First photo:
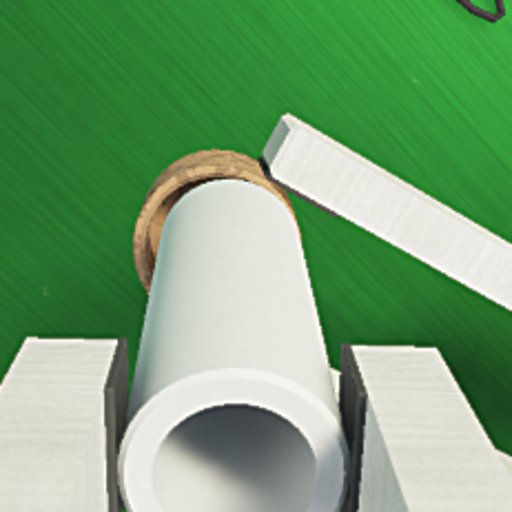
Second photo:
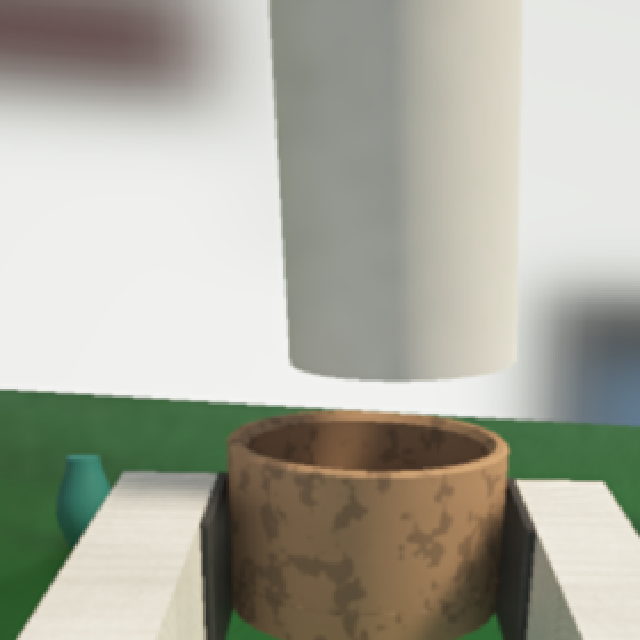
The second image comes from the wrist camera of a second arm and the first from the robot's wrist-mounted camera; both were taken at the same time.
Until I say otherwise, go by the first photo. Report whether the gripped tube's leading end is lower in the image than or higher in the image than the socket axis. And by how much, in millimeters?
3.3 mm higher
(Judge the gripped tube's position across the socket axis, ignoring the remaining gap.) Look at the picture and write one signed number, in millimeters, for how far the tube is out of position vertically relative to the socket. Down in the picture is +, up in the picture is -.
-3.3 mm
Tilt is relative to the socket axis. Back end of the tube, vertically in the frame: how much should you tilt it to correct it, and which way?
3°, up
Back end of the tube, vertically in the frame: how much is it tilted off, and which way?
3°, down
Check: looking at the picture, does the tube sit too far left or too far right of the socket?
Too far right
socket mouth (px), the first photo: (217,251)
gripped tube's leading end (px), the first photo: (230,249)
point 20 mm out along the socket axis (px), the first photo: (217,274)
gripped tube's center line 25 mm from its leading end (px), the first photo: (231,286)
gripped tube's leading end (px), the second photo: (402,359)
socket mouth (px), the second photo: (369,438)
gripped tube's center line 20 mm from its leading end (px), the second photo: (400,205)
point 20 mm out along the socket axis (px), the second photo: (372,293)
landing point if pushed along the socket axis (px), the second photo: (400,440)
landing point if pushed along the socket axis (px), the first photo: (230,237)
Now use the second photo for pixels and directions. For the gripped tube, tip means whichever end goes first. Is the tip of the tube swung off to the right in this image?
Yes.
